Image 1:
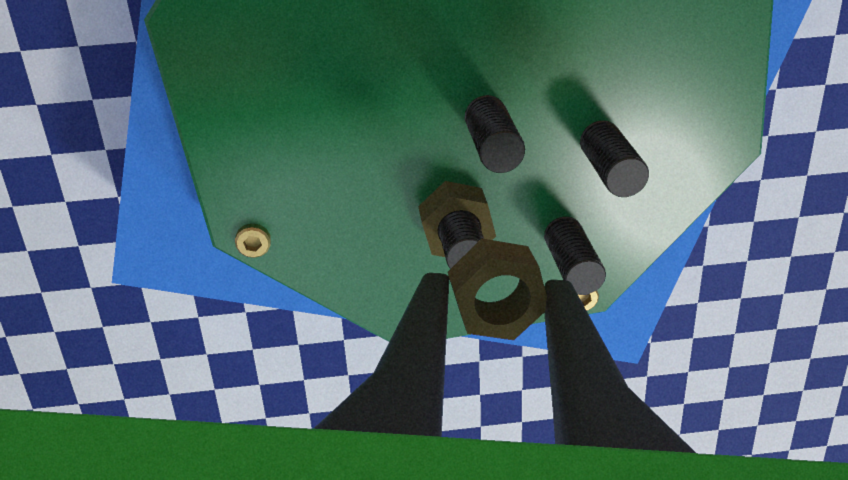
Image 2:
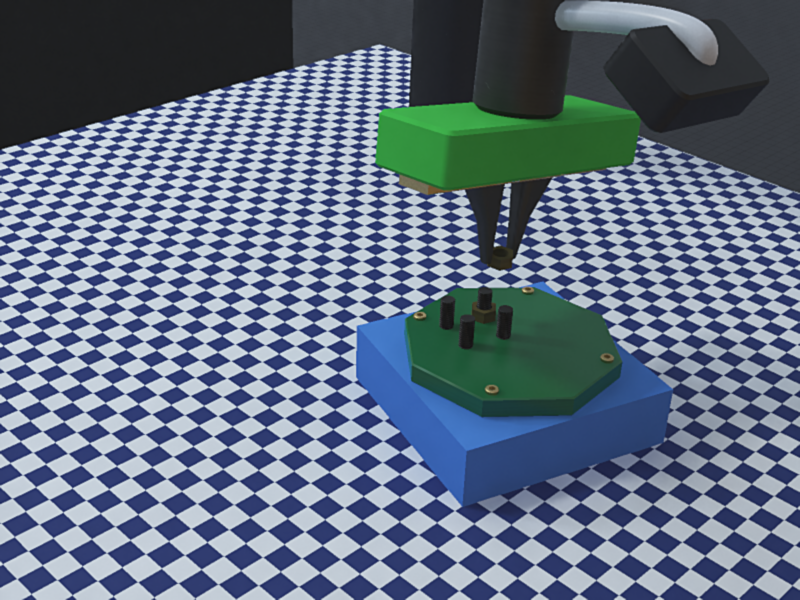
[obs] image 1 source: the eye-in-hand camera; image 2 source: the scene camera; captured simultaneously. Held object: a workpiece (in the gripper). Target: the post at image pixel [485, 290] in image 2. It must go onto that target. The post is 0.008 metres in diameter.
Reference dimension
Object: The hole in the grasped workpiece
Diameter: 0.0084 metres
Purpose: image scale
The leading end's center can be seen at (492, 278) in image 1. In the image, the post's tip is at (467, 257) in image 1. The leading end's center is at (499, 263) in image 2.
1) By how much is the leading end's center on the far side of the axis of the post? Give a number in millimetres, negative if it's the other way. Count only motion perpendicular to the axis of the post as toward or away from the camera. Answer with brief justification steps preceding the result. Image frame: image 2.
Image 2: leading end at (499, 263), post at (485, 290)
Image 1: leading end at (492, 278), post at (467, 257)
Let g be the gap along the axis, d the offset away from image 2's camera, and s the offset to the right in image 2
s ≈ 6.1 mm
In image 2 it looks 14.4 mm out along the axis: 0.87 g + 0.5 d = 14.4
In image 1 it looks 2.8 mm across the axis (right is positive): -0.89 d - 0.45 s = 2.8
Solving: g = 20.1 mm, d = -6.2 mm
=> -6.2
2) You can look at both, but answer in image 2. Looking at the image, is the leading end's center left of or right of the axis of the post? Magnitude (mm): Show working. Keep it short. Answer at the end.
Leading end at (499, 263), post at (485, 290)
Gap along the axis ≈ 20.1 mm
Pushed straight on, it lands at (496, 296)
Its miss has a component of 11.4 px right
Scale that way ≈ 1.88 px/mm
Offset = 11.4 / 1.88 = 6.1 mm
=> Right, 6.1 mm
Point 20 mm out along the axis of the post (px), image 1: (486, 323)
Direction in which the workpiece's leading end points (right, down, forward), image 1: [-0.13, -0.44, 0.89]
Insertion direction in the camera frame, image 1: [-0.10, -0.50, 0.86]
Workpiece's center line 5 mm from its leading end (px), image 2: (500, 255)
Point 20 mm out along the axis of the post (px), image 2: (488, 257)
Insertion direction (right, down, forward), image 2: [-0.03, 0.86, 0.51]
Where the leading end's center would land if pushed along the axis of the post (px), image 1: (472, 215)
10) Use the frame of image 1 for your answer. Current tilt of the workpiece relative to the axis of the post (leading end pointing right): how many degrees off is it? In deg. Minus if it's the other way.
-3
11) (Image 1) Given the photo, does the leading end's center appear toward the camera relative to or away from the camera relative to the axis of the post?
Toward
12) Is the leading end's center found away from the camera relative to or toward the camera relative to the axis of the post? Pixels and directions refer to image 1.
Toward
